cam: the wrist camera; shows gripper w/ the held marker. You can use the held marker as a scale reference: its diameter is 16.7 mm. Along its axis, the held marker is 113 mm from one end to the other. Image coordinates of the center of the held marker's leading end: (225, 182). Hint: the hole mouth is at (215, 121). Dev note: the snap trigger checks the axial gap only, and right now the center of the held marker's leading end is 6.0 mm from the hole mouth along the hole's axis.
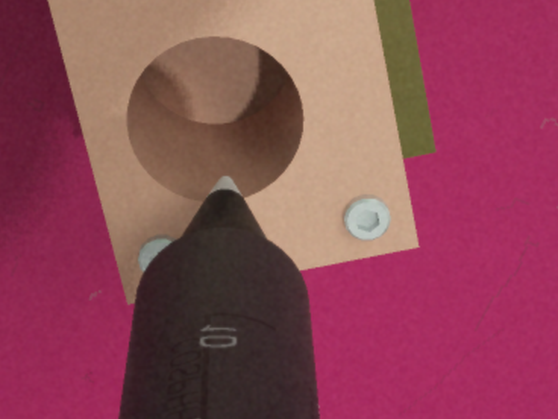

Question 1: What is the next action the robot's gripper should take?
Swing the held marker's tail end 2° away from the camera, pivoting on its leading end. Shift the held marker 5.3 mm towards the camera. Then slide it straight in.

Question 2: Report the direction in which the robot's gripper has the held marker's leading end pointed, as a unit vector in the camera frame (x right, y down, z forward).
[-0.05, -0.35, 0.93]

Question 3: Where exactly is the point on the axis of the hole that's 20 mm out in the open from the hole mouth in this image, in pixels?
(215, 186)

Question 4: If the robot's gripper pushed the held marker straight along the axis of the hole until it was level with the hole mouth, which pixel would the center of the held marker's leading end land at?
(225, 163)

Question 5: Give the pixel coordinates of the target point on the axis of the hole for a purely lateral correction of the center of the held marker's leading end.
(215, 139)
